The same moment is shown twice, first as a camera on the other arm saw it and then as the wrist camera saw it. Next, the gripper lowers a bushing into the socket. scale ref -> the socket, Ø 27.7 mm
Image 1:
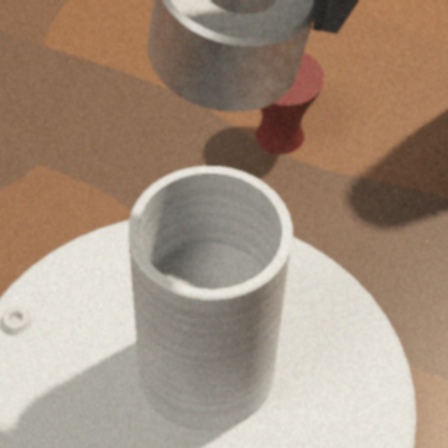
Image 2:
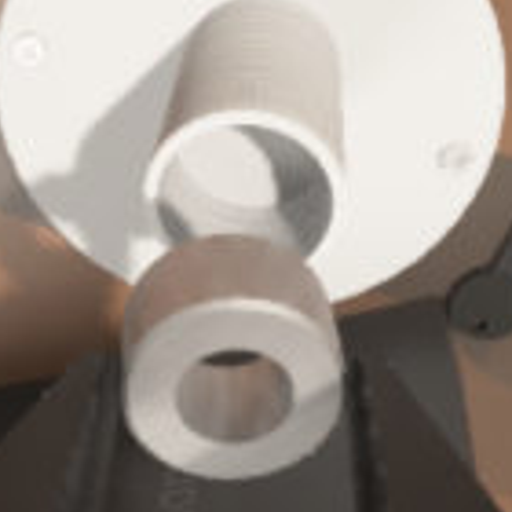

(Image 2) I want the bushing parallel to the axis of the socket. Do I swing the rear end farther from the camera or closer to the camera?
farther

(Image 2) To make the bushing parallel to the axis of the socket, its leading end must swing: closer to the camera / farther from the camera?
closer

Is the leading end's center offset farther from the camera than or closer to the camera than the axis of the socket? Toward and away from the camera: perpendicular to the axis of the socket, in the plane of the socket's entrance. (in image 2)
closer

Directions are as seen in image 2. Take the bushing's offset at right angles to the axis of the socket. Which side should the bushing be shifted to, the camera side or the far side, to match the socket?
The far side, 6.1 mm.

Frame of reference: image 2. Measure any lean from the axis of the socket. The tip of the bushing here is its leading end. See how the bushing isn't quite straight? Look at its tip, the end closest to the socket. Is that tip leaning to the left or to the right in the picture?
Left
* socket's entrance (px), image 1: [210, 229]
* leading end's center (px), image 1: [223, 54]
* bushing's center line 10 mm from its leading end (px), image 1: [233, 7]
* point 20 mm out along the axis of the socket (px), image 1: [212, 161]
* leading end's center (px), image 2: [227, 323]
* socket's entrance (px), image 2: [244, 204]
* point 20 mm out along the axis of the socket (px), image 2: [236, 275]
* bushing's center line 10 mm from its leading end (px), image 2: [232, 372]
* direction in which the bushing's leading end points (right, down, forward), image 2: [-0.08, -0.39, 0.92]
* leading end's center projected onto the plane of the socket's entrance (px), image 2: [246, 170]
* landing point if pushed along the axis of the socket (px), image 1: [218, 204]
